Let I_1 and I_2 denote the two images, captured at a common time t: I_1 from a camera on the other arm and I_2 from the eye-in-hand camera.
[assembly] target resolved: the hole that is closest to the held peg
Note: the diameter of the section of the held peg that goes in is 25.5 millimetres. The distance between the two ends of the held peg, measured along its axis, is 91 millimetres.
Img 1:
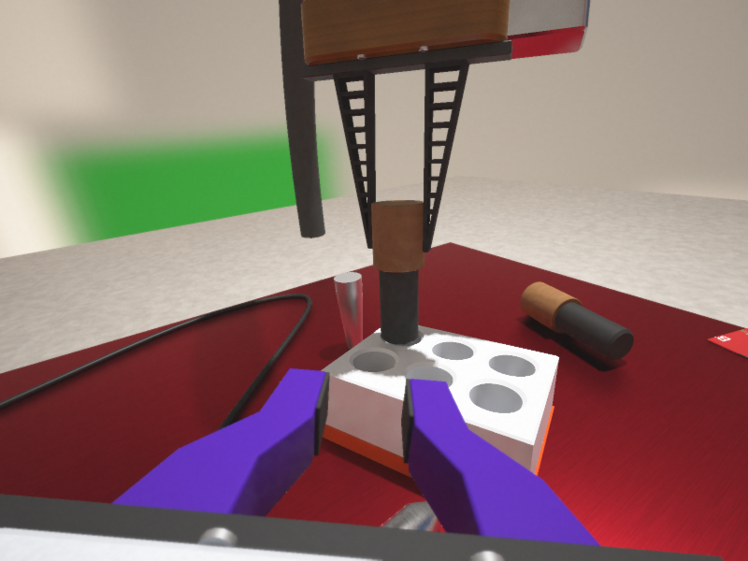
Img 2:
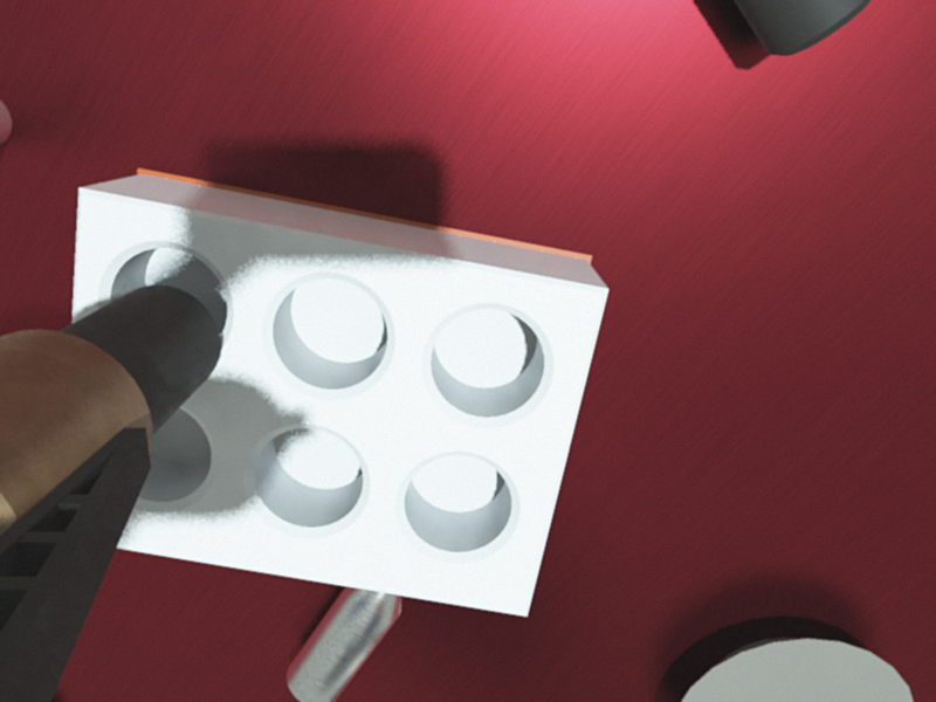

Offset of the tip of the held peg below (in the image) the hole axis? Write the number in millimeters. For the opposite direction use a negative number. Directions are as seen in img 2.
6.5
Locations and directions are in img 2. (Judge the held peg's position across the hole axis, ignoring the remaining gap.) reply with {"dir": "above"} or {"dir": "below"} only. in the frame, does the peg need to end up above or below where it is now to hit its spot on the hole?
{"dir": "above"}
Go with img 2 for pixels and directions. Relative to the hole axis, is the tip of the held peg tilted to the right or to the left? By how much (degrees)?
Right, 0.6°
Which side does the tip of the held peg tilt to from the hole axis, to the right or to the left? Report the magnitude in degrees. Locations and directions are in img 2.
Right, 0.6°
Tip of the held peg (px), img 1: (399, 337)
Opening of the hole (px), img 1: (402, 335)
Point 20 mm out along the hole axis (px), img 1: (402, 309)
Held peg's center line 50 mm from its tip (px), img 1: (398, 266)
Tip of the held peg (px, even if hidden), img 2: (167, 337)
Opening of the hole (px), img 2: (165, 307)
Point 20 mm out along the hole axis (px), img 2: (130, 331)
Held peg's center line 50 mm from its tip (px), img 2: (57, 422)
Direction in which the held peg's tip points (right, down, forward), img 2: [0.01, -0.30, 0.95]
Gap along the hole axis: 1.9 mm
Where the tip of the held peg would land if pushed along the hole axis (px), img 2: (170, 335)
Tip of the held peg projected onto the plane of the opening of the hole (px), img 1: (399, 339)
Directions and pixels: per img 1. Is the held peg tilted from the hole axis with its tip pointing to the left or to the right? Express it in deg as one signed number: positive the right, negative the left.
0.7
